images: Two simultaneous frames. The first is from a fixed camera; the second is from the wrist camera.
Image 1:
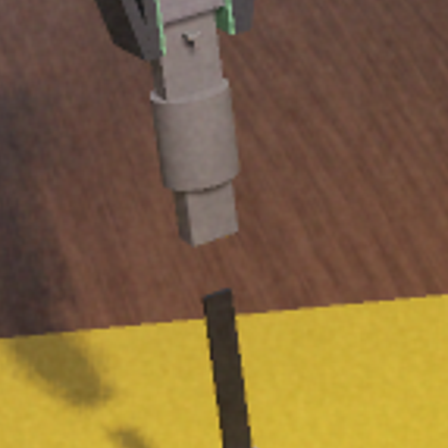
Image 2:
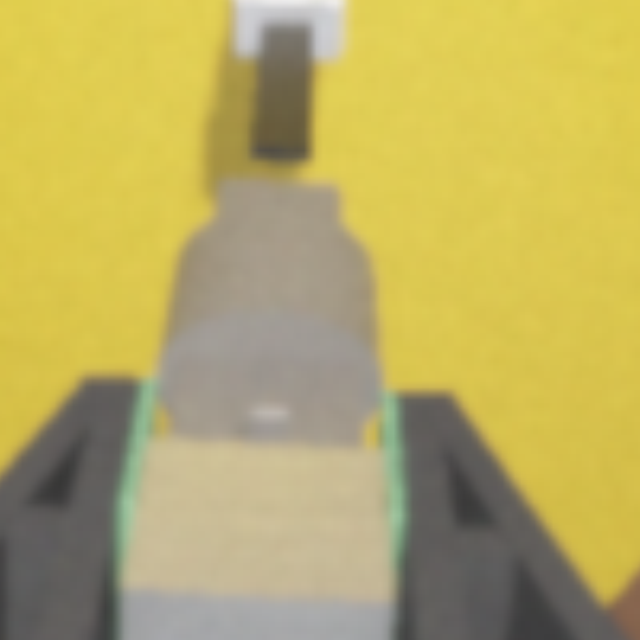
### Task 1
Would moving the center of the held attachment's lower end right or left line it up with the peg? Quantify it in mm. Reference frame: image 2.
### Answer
0.0 mm
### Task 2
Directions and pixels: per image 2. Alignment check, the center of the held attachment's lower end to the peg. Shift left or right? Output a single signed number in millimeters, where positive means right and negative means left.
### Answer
0.0
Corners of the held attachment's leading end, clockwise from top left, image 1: (178, 239), (224, 223), (239, 232), (193, 248)
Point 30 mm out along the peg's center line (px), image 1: (201, 179)
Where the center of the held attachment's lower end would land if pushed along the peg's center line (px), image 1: (216, 293)
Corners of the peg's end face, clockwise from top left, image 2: (248, 146), (314, 150), (313, 163), (248, 160)
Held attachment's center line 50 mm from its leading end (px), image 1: (182, 38)
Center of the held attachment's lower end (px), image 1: (209, 235)
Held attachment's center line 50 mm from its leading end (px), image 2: (265, 463)
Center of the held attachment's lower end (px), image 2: (278, 210)
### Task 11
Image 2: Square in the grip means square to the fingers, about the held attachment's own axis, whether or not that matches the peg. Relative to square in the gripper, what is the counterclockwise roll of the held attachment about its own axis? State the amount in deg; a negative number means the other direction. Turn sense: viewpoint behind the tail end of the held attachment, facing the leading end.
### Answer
0.0
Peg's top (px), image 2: (281, 155)
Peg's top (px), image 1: (216, 293)
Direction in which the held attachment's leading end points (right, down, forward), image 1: [0.05, 0.87, 0.49]
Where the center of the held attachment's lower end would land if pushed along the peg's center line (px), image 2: (281, 155)
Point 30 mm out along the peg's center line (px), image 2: (275, 271)
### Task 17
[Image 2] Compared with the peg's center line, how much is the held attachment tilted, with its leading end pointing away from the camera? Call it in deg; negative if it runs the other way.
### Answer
0.0
